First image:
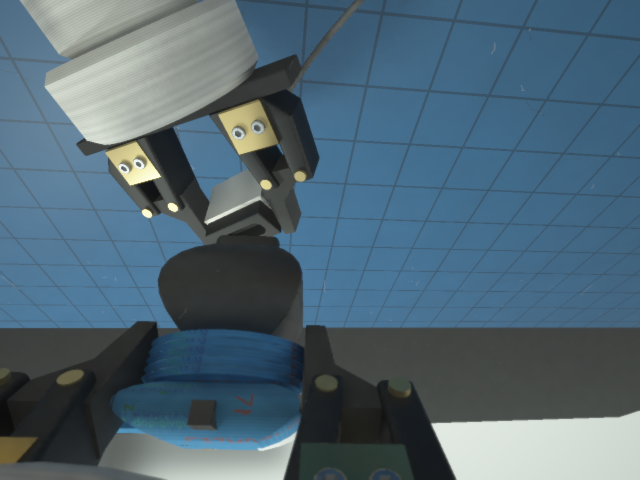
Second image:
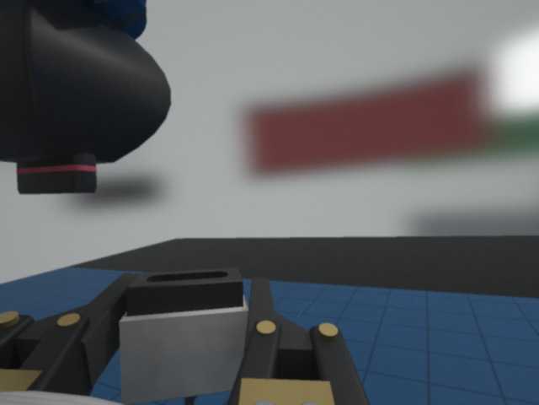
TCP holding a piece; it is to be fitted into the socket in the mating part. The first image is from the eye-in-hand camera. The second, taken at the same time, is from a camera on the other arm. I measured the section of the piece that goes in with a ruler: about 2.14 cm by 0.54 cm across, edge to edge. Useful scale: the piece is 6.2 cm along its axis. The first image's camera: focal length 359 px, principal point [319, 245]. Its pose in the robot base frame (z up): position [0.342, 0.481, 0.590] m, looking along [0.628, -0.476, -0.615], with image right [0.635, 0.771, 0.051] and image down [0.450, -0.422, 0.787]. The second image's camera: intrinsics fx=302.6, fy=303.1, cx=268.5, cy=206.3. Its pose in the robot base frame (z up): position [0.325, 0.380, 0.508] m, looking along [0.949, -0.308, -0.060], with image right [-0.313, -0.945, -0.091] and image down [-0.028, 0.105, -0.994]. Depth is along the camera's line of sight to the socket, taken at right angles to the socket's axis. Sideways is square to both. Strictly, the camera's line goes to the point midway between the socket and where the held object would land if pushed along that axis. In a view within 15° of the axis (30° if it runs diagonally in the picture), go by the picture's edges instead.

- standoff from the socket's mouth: 25.6 mm
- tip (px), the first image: [249, 240]
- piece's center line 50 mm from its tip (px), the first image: [225, 392]
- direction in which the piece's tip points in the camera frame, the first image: [0.01, -0.82, 0.57]
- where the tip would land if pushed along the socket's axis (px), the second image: [60, 307]
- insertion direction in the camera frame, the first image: [0.01, -0.82, 0.57]

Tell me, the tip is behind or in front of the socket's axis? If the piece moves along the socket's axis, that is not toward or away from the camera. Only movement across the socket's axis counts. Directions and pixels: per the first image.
in front

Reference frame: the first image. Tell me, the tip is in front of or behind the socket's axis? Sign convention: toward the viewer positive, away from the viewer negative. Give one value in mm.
33.7
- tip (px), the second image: [56, 193]
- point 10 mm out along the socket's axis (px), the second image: [187, 244]
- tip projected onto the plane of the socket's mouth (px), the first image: [257, 186]
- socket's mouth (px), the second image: [188, 276]

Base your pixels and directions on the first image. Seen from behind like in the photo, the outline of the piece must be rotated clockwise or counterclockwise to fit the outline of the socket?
counterclockwise
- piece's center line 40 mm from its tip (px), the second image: [49, 9]
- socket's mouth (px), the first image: [242, 235]

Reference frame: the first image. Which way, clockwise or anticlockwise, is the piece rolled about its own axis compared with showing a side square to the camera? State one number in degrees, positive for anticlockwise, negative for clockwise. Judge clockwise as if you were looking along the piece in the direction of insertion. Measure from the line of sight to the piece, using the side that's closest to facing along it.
13
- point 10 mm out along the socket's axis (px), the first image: [239, 253]

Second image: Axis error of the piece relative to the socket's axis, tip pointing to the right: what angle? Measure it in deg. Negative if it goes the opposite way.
0

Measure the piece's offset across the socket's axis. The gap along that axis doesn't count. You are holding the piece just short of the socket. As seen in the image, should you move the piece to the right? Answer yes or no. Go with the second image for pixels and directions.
Yes

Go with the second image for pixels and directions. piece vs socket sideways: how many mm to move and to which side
30.6 mm, right
